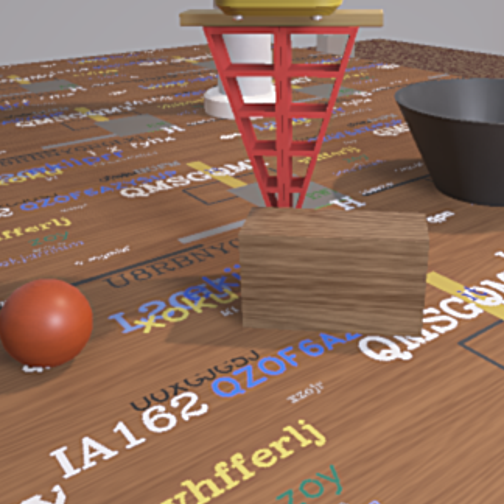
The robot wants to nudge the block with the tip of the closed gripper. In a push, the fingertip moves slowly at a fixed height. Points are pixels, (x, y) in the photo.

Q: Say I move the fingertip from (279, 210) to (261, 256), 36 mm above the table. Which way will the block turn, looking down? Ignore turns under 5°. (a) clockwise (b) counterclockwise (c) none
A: b
